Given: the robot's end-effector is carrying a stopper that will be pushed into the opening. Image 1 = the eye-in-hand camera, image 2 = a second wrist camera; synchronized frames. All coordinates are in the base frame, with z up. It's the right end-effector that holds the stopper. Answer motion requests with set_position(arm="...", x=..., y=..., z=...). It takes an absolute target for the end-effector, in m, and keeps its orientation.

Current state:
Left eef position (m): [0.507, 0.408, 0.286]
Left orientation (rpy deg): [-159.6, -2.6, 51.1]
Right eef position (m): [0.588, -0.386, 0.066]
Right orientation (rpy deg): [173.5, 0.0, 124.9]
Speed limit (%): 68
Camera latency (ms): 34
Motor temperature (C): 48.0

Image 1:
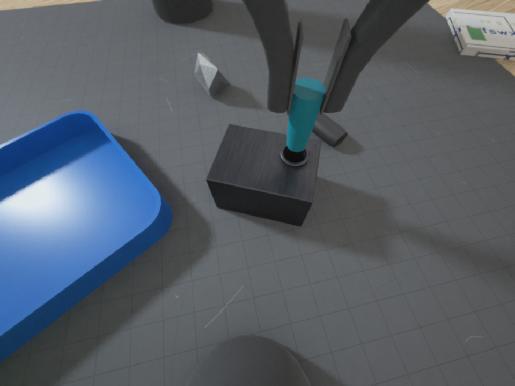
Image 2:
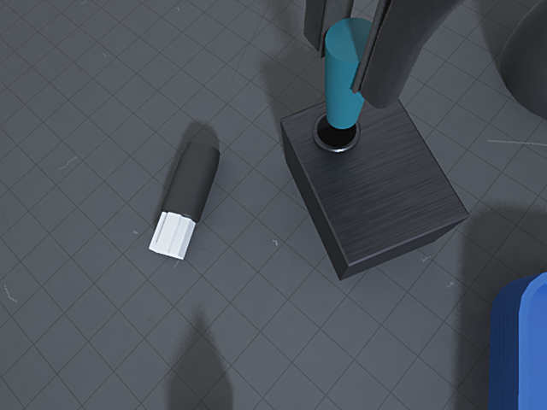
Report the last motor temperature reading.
48.0 C

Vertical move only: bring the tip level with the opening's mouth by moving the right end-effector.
set_position(arm="right", x=0.588, y=-0.386, z=0.058)
